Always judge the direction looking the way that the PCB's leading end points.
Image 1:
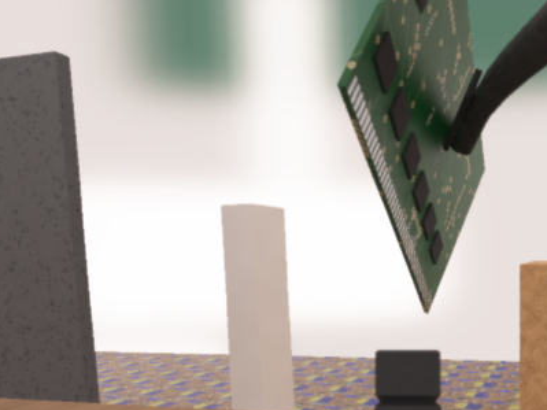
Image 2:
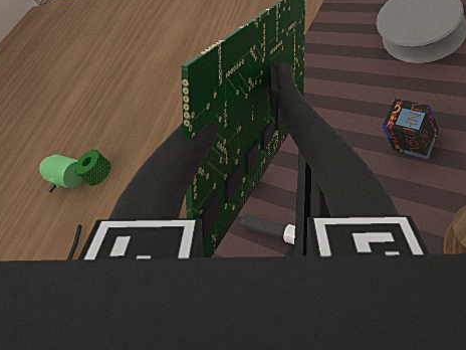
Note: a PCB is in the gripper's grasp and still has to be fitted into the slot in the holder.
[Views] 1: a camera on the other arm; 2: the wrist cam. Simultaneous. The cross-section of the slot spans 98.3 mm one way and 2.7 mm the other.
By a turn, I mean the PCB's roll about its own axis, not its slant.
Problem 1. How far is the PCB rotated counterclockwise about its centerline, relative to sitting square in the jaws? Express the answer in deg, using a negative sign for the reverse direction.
-21
